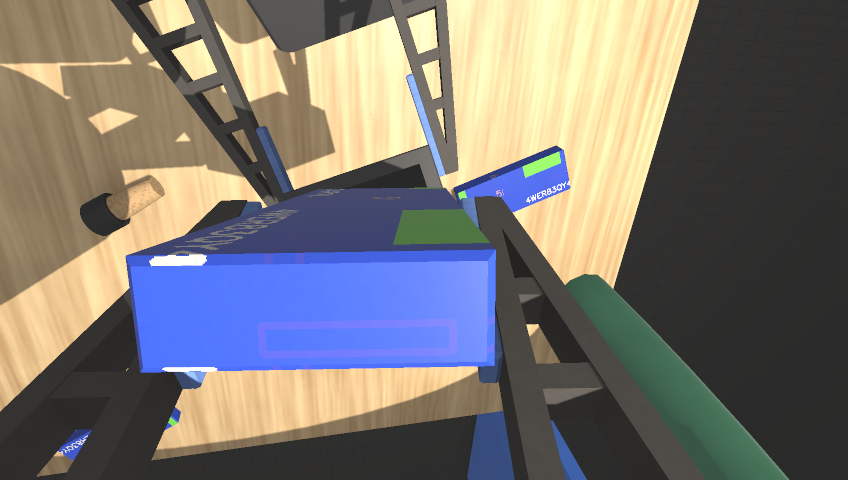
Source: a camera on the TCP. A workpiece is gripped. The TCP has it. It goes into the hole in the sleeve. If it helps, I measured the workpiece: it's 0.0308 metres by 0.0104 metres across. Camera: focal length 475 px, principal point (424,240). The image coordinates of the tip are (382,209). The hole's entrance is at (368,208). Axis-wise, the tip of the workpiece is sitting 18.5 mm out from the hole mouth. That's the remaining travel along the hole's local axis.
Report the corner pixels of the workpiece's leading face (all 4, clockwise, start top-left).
(322,192), (442,190), (442,225), (324,227)
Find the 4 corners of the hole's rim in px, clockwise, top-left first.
(301,203), (419,163), (436,213), (319,252)
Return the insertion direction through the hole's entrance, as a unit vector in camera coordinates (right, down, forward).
[-0.01, -0.18, 0.98]
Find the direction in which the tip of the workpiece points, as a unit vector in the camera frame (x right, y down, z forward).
[-0.01, -0.18, 0.98]
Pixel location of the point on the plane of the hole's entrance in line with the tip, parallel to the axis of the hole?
(387,201)
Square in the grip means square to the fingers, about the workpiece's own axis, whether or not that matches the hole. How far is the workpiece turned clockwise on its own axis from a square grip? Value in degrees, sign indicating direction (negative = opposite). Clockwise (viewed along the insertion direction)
0.0
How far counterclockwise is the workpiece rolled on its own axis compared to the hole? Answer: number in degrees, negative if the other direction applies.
-17.5
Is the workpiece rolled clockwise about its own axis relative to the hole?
Yes
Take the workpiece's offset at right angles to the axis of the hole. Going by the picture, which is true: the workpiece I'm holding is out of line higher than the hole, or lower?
higher
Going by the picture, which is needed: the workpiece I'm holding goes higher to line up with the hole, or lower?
lower
